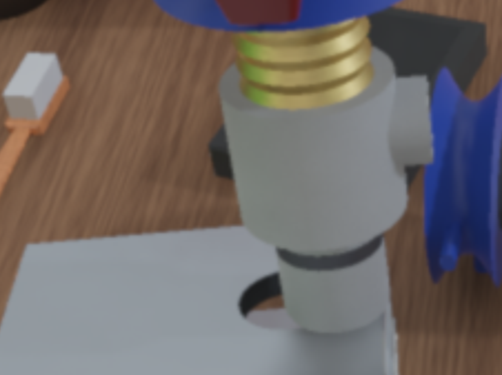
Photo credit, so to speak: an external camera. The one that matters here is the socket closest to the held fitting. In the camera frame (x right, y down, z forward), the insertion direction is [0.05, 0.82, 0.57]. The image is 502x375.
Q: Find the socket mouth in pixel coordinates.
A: (290, 298)
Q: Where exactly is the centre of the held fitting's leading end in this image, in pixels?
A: (338, 303)
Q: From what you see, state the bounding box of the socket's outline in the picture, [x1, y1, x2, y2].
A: [238, 268, 342, 329]
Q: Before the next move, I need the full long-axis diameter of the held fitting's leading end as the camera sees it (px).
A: 100
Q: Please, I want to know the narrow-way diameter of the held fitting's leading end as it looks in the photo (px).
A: 57
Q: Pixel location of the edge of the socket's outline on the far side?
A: (287, 269)
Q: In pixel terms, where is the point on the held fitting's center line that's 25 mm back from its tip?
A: (325, 211)
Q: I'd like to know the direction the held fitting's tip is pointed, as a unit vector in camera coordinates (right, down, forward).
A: [0.05, 0.82, 0.57]
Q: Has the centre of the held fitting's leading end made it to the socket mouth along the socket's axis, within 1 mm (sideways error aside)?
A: yes
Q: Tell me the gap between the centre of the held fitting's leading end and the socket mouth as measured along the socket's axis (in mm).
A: 0.1
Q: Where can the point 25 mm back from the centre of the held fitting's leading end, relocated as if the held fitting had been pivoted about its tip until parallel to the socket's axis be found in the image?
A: (325, 211)
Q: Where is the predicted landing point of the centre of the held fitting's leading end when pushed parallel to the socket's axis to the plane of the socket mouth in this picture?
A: (338, 303)
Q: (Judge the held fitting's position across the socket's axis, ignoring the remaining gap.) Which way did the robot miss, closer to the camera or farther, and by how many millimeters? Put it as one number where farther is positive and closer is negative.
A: -4.9 mm
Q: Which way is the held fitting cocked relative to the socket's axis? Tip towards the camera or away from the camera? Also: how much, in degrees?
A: 0°
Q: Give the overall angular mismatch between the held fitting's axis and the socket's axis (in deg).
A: 0
